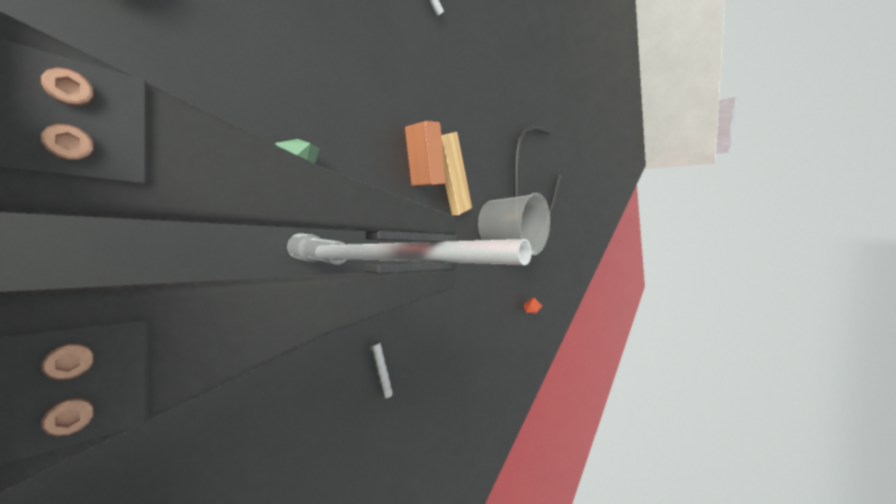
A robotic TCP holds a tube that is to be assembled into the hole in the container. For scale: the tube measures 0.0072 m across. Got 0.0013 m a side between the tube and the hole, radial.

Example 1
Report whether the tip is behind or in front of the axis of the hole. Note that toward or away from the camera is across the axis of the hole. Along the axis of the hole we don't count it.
in front
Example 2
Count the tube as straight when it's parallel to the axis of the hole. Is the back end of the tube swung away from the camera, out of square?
No
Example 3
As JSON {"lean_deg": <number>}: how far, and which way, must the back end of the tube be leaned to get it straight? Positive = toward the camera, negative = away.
{"lean_deg": -2}
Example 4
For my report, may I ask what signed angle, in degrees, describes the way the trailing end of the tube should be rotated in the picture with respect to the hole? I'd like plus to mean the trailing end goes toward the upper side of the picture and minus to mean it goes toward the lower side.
-5°
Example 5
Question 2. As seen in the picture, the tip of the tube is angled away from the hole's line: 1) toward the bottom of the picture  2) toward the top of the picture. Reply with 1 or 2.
1
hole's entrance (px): (338, 253)
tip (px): (321, 252)
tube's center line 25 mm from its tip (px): (343, 252)
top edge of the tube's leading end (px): (322, 245)
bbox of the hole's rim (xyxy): [330, 244, 346, 261]
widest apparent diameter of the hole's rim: 17 px
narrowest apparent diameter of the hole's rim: 15 px
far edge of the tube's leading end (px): (327, 253)
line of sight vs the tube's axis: 25°
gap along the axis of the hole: 0.5 mm
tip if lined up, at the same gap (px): (339, 253)
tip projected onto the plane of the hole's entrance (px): (321, 251)
